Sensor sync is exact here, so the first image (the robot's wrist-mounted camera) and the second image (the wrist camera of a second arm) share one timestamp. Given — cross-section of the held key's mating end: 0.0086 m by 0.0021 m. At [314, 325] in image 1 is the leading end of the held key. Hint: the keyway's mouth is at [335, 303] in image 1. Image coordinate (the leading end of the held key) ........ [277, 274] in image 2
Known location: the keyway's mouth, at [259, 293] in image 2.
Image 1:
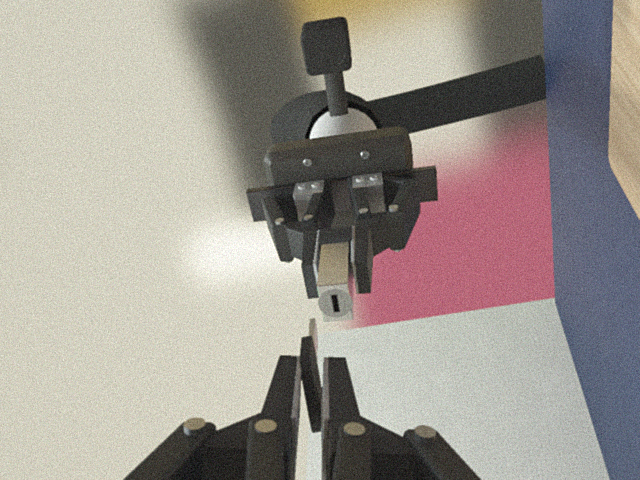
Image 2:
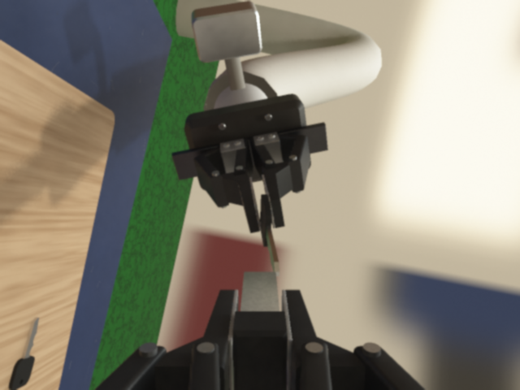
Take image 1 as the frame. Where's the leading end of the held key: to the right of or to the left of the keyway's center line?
left

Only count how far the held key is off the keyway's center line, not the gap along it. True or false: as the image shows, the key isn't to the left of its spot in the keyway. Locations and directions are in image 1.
False

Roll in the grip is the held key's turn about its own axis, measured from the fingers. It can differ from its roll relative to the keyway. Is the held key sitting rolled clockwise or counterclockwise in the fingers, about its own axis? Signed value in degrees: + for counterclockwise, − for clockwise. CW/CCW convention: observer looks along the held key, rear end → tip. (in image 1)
+11

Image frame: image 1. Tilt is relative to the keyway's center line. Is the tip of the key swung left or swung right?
It's swung left.

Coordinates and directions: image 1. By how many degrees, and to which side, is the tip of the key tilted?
2° to the left

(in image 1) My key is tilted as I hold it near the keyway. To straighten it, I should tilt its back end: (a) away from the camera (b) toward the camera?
a

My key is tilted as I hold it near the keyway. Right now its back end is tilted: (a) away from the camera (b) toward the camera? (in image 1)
b
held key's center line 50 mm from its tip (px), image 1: [312, 391]
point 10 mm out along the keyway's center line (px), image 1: [334, 318]
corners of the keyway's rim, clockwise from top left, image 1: [330, 294], [337, 294], [340, 311], [333, 312]
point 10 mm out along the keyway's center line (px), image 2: [259, 283]
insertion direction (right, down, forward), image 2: [0.00, 0.21, -0.98]
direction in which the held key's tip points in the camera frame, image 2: [0.10, 0.48, -0.87]
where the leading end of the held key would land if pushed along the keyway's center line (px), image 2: [278, 289]
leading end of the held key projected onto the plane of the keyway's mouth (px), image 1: [316, 301]
